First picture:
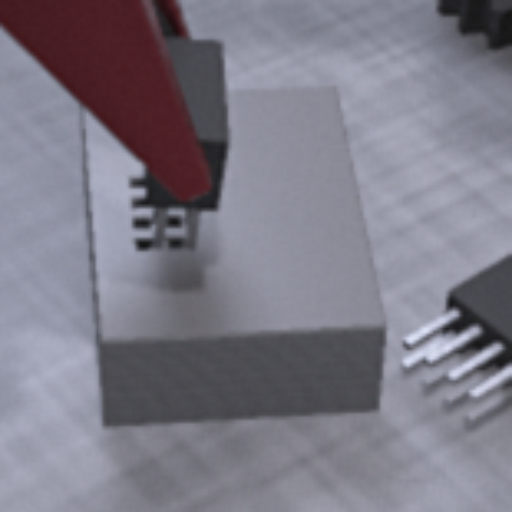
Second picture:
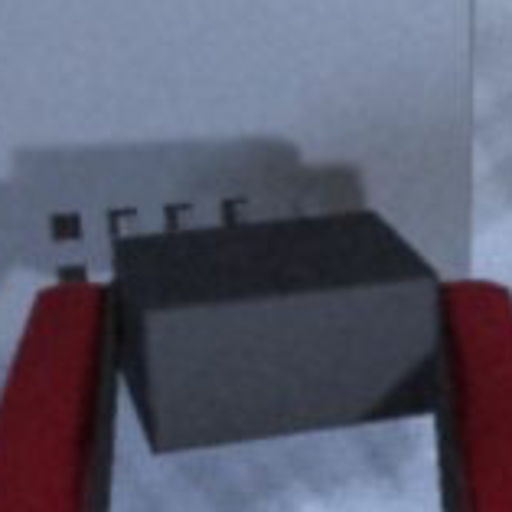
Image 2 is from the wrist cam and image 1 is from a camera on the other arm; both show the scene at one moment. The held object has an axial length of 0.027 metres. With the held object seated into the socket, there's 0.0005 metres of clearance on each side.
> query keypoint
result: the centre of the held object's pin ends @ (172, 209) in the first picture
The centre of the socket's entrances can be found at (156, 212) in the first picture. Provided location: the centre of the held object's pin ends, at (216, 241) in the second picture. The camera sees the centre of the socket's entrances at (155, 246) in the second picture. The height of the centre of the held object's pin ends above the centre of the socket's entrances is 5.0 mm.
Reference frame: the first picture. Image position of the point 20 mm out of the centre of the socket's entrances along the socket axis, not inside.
(154, 113)

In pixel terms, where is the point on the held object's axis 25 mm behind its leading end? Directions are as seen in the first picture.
(187, 97)

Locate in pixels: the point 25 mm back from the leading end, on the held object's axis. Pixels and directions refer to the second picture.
(290, 354)

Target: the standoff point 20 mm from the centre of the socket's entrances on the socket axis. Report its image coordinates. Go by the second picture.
(167, 354)

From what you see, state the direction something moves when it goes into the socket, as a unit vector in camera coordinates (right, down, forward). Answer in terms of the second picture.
[-0.15, -0.41, 0.90]

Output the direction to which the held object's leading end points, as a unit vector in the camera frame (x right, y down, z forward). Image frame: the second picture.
[-0.27, -0.31, 0.91]

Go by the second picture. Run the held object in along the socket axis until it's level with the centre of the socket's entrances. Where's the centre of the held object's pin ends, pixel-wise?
(212, 218)

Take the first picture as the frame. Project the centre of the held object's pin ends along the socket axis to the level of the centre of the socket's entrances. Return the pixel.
(172, 232)

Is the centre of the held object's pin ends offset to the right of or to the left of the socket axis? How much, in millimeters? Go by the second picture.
Right, 5.4 mm

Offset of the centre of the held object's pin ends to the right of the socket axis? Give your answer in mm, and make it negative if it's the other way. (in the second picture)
+5.4

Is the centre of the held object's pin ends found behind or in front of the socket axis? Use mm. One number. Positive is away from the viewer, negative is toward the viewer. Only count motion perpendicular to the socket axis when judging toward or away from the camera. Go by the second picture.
-1.8

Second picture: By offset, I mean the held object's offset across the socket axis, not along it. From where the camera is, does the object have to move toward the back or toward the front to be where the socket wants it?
back

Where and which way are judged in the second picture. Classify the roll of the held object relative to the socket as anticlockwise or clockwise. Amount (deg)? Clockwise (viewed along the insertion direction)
Clockwise, 2 degrees

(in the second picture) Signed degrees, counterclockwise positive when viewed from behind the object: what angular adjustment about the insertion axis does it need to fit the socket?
+2

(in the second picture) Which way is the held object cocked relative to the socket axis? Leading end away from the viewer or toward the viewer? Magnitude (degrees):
Away, 5 degrees

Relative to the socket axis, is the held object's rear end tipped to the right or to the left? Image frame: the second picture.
Right

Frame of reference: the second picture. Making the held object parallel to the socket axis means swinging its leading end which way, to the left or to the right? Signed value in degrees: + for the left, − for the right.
-8
